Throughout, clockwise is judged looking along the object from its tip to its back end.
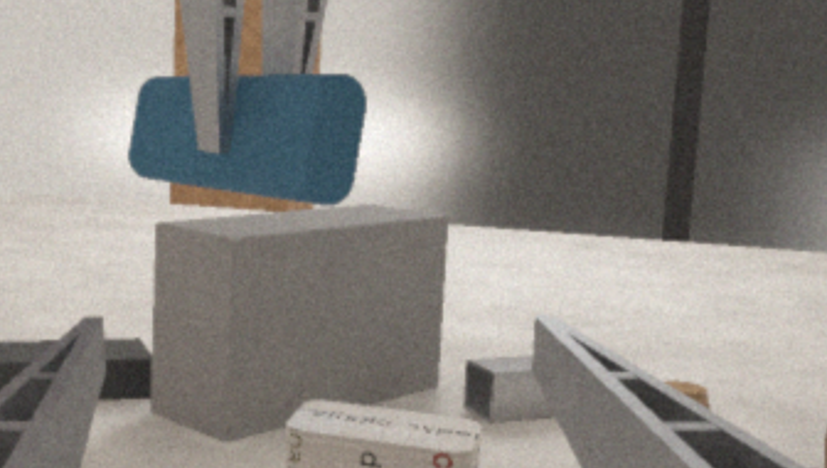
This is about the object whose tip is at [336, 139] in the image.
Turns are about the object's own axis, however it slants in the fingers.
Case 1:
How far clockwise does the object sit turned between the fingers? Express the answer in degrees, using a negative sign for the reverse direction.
10
